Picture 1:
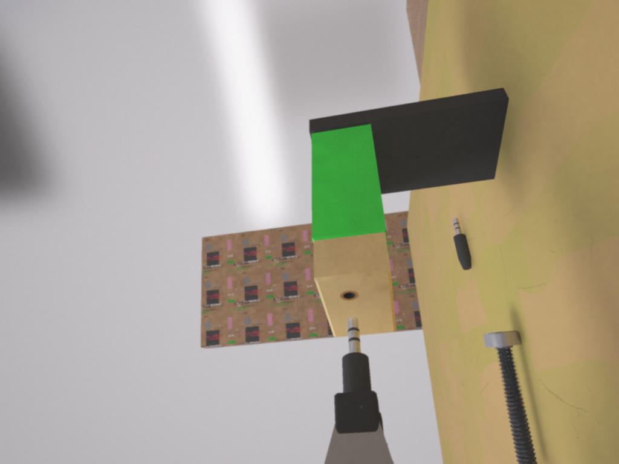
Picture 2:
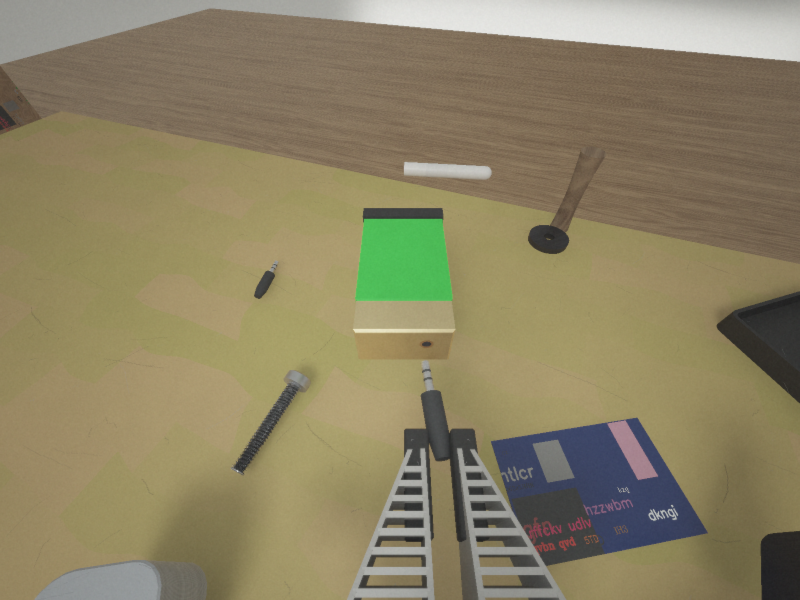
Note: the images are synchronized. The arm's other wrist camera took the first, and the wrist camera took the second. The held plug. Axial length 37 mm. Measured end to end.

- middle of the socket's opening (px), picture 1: (349, 295)
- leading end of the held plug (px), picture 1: (352, 319)
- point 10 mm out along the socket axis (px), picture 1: (351, 323)
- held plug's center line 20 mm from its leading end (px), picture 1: (356, 378)
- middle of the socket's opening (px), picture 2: (426, 344)
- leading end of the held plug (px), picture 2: (424, 361)
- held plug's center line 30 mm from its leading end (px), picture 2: (438, 438)
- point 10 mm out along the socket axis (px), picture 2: (427, 365)
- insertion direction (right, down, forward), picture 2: [0.00, -0.77, 0.64]
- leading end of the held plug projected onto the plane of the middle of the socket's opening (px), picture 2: (423, 344)
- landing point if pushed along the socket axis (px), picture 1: (351, 297)
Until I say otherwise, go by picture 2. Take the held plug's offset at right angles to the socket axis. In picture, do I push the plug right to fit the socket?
Yes
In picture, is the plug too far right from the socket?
No
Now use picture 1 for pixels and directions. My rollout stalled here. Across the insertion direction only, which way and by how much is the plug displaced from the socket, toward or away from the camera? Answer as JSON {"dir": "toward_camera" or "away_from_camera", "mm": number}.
{"dir": "away_from_camera", "mm": 1.1}
